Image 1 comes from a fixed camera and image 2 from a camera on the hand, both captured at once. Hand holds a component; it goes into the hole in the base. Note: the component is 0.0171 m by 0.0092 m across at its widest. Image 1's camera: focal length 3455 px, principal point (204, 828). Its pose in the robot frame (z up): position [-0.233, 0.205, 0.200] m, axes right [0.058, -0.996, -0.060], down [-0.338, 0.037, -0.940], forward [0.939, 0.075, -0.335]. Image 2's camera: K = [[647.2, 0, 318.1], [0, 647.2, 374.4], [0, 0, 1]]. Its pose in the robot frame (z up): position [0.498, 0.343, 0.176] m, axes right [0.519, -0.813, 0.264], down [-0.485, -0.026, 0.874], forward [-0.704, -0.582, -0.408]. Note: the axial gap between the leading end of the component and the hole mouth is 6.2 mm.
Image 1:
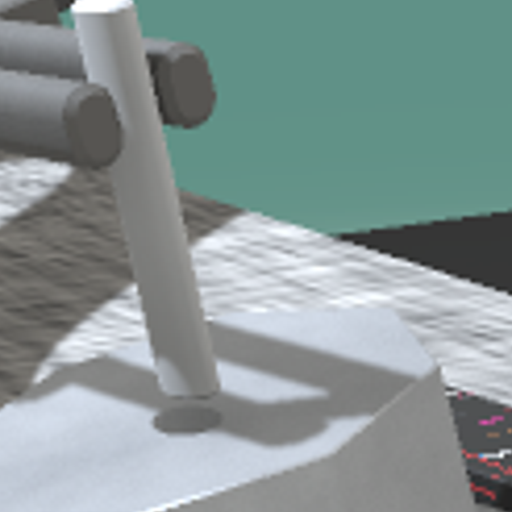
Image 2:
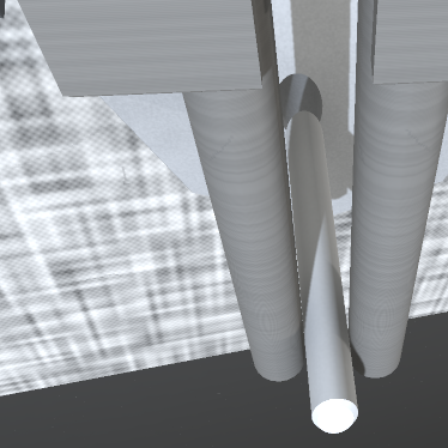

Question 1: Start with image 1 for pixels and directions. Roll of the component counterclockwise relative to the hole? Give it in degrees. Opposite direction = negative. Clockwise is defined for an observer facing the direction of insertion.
-1

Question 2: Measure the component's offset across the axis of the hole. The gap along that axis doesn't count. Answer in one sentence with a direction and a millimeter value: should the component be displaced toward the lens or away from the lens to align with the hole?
It should be displaced 2.5 mm away from the lens.

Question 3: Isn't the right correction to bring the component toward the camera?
No

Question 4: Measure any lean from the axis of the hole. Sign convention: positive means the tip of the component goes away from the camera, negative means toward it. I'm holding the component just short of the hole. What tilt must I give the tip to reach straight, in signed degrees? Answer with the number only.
2

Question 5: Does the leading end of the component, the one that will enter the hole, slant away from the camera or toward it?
toward

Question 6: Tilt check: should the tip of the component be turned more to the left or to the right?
right

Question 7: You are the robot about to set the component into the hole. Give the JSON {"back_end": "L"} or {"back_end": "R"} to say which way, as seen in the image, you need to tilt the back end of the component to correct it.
{"back_end": "L"}
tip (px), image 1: (191, 391)
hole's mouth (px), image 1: (186, 420)
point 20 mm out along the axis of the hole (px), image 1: (158, 324)
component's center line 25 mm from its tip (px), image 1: (162, 265)
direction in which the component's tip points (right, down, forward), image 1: [0.22, 0.89, 0.40]
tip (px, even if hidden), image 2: (304, 135)
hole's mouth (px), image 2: (299, 106)
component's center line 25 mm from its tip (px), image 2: (313, 216)
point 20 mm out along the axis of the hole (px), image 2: (300, 169)
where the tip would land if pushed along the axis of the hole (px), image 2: (303, 116)
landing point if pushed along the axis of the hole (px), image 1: (199, 421)
